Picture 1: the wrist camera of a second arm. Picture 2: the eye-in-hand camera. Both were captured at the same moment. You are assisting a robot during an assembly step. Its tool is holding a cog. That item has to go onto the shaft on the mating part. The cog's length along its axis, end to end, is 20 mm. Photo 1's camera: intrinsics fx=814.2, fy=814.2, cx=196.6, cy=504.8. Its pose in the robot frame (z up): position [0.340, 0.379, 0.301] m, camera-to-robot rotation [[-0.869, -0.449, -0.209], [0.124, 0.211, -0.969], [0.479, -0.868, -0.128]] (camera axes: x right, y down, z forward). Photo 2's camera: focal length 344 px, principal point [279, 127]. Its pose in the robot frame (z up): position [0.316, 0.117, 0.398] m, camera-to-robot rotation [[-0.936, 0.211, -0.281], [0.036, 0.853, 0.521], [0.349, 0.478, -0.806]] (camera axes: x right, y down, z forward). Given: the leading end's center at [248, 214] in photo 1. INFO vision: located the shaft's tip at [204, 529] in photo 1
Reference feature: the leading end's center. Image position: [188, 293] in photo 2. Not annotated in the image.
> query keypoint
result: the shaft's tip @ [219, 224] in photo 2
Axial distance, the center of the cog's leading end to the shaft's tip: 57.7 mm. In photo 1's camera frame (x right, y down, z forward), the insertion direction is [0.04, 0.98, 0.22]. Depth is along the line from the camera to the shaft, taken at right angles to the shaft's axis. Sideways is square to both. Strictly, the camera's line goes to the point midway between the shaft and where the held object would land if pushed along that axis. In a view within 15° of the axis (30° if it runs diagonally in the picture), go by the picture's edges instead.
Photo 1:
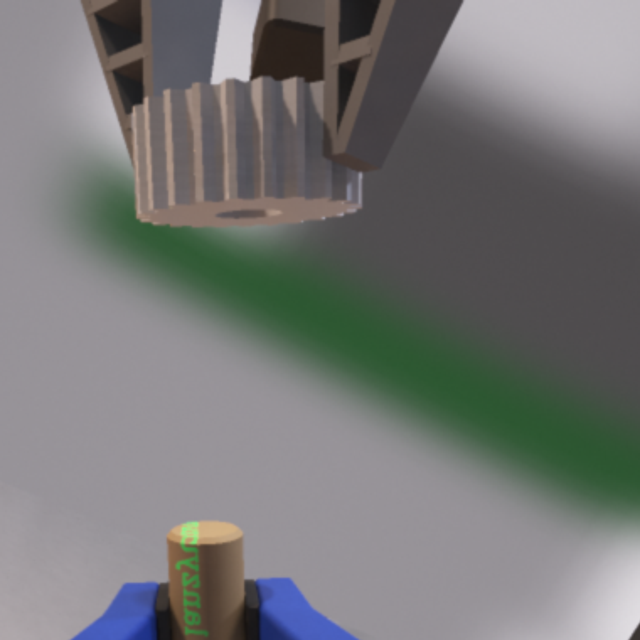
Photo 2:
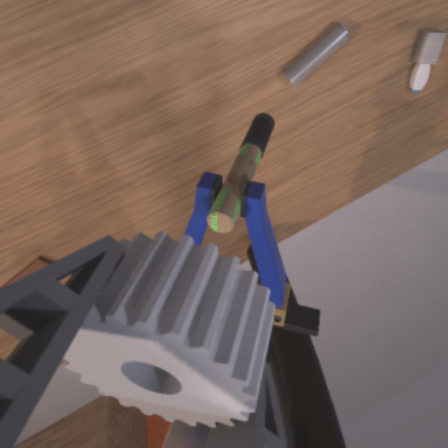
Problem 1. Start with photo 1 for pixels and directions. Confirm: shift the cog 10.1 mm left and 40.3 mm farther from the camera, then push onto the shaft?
Not yet. That move goes the wrong way. Shift the cog 10.1 mm left and 40.3 mm closer to the camera. Then guide it straight on.
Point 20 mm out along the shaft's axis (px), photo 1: [200, 416]
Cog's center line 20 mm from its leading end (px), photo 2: [151, 377]
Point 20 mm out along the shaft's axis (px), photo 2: [204, 259]
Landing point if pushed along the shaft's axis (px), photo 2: [246, 162]
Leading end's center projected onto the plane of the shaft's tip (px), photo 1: [254, 483]
